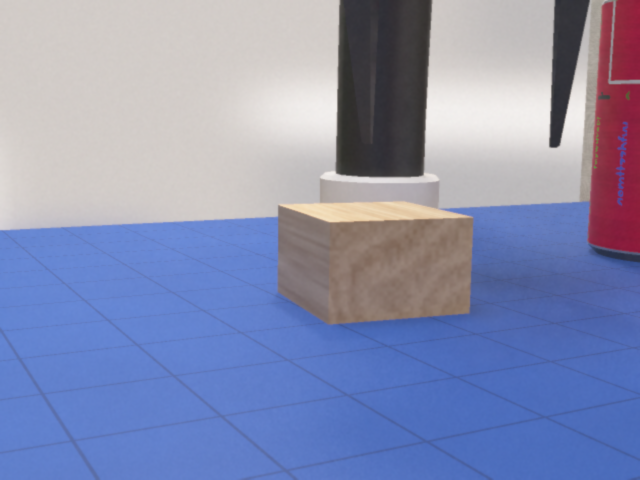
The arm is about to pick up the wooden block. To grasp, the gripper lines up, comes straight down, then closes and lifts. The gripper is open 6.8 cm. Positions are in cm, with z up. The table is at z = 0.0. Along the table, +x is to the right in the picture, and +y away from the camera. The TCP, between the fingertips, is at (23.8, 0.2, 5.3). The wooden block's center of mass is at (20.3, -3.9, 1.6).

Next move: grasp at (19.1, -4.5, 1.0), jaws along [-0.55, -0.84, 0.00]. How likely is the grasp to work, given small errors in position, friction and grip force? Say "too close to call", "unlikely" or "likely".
unlikely
